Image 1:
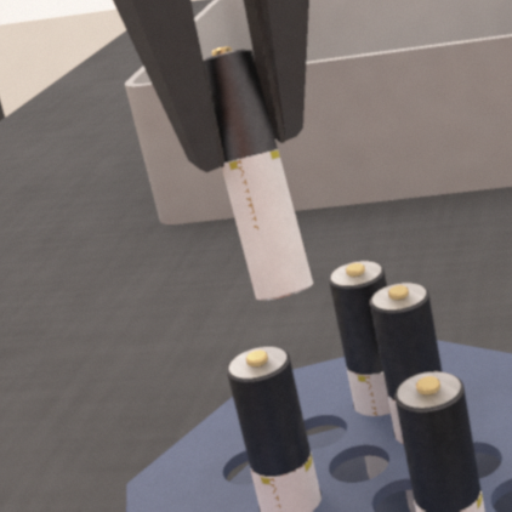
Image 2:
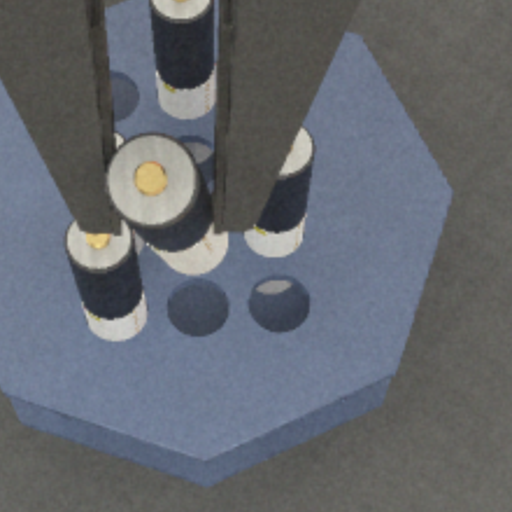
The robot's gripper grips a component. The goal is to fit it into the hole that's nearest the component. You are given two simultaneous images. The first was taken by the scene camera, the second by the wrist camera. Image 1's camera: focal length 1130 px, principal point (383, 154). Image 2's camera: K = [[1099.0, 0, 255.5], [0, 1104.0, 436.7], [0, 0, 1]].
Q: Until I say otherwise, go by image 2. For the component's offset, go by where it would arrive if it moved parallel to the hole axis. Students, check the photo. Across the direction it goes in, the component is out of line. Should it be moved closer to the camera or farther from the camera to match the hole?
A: Farther
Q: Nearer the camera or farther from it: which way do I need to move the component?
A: Farther from it.
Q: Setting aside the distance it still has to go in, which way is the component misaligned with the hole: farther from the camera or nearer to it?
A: Nearer
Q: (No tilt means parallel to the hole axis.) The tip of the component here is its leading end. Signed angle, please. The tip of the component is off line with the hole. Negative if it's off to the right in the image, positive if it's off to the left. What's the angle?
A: -5°
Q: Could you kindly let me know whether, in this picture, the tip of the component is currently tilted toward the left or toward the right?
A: The tip is tilted toward the right.
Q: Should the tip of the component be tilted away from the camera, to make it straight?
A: No
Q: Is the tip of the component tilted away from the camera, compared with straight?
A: Yes
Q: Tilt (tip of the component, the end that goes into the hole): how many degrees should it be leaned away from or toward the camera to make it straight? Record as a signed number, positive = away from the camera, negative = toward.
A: -18°
